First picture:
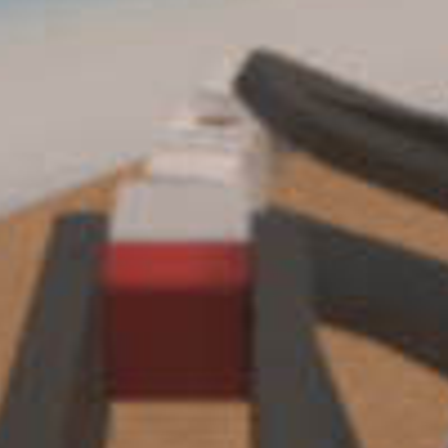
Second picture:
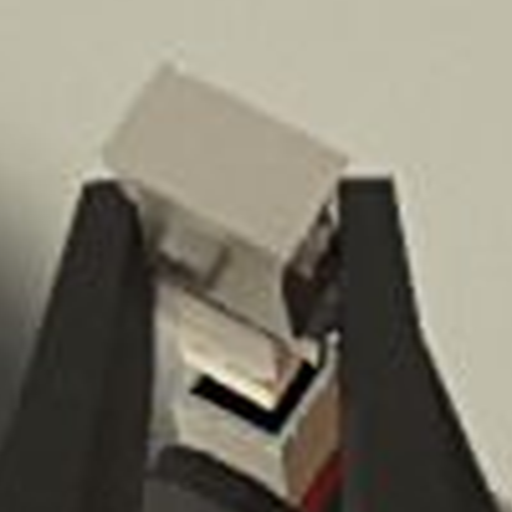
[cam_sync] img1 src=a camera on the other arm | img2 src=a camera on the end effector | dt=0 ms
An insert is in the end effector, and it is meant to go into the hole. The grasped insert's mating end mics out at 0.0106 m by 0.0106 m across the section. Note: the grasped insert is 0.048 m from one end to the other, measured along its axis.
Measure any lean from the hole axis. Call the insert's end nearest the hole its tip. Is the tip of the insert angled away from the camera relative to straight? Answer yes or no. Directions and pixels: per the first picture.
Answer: no
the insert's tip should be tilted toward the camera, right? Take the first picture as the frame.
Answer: no
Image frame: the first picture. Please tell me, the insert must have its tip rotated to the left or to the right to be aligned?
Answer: To the right.
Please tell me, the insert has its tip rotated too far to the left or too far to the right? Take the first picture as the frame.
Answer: Too far to the left.
